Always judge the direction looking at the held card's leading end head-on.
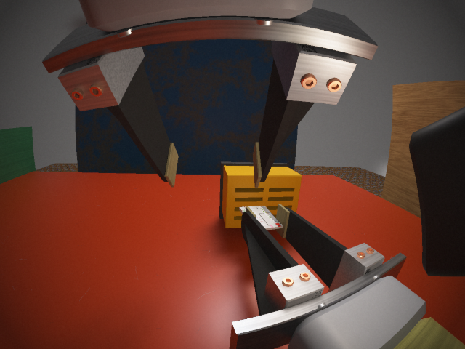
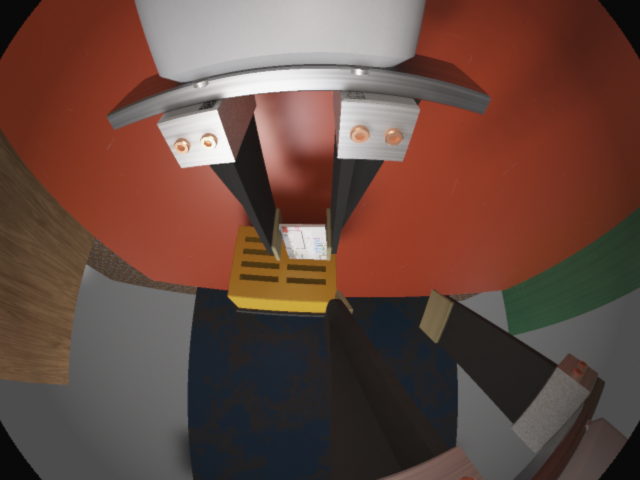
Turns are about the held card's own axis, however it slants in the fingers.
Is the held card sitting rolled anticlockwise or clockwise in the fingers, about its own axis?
Anticlockwise
